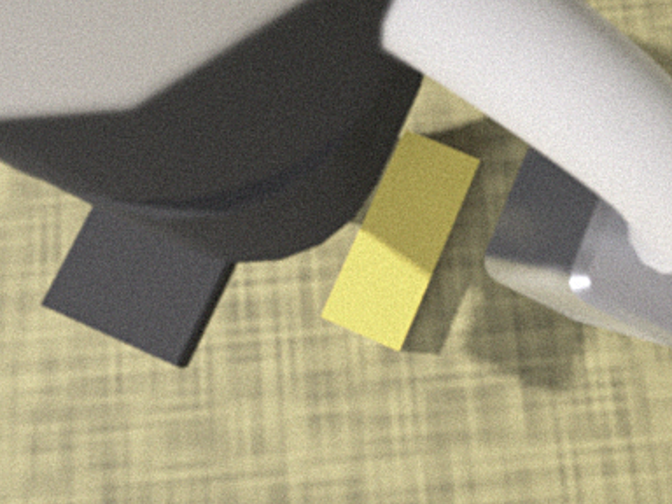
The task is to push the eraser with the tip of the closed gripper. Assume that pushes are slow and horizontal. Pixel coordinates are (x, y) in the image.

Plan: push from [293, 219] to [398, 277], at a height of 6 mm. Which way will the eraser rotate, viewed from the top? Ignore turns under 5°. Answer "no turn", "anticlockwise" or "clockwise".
anticlockwise
